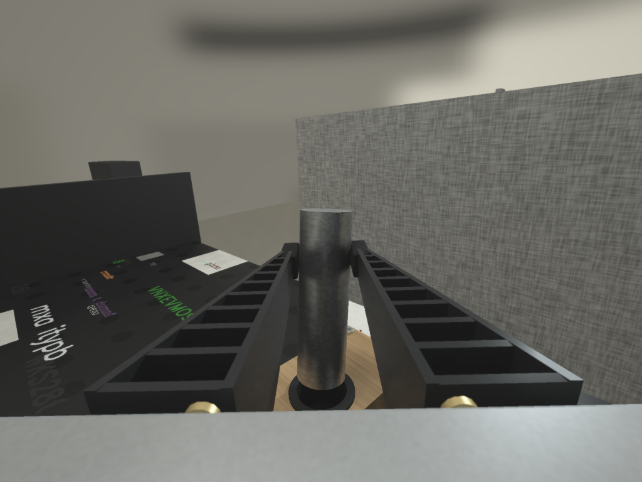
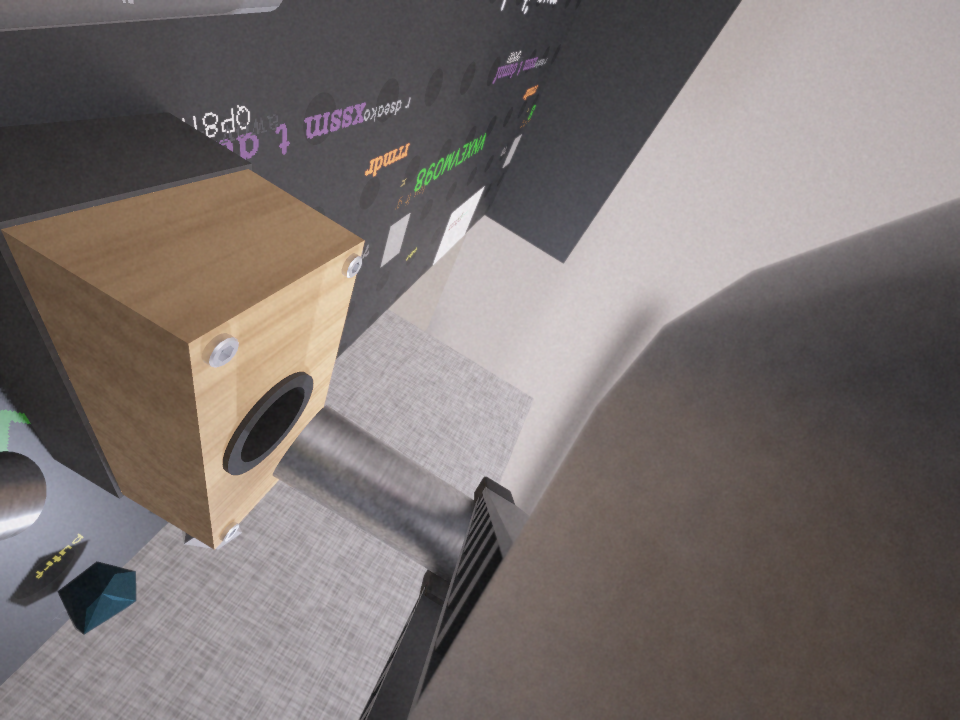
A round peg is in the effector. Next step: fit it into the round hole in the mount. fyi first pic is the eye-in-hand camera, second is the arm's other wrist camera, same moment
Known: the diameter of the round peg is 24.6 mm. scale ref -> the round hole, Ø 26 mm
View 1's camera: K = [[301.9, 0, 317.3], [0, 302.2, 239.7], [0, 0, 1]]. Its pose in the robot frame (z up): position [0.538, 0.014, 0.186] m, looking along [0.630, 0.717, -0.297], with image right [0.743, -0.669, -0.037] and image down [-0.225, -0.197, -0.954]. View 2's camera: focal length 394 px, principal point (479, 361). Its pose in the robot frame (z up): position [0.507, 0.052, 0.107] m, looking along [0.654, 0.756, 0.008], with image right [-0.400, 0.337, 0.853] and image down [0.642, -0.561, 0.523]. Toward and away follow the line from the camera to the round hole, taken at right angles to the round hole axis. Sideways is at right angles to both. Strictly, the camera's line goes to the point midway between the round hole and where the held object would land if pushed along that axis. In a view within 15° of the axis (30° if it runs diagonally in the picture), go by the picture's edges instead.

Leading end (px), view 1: (321, 374)
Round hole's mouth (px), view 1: (321, 388)
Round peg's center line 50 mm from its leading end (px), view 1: (324, 280)
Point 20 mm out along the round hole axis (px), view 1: (320, 356)
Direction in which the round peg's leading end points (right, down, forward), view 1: [-0.03, 0.99, 0.16]
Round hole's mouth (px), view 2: (275, 423)
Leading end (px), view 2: (301, 439)
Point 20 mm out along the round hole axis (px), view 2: (332, 458)
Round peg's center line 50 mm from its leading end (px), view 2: (438, 524)
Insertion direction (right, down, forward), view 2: [-0.85, -0.52, -0.01]
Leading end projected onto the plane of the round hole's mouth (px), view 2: (275, 423)
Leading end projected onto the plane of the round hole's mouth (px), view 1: (321, 388)

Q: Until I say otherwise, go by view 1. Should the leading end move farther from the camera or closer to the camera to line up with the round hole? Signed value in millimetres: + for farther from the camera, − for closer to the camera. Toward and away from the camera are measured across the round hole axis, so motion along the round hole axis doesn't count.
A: 0

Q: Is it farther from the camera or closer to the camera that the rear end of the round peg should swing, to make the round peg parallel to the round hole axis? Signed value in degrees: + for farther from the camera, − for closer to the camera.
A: -8

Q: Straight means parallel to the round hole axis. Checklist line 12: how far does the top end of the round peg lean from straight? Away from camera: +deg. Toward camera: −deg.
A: 8°

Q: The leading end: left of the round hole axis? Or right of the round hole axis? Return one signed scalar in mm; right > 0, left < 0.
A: 0

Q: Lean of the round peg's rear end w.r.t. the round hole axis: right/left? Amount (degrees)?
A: Right, 4°

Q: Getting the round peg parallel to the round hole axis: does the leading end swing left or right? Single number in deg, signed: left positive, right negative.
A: -4

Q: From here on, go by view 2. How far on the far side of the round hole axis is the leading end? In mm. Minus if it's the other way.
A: 0
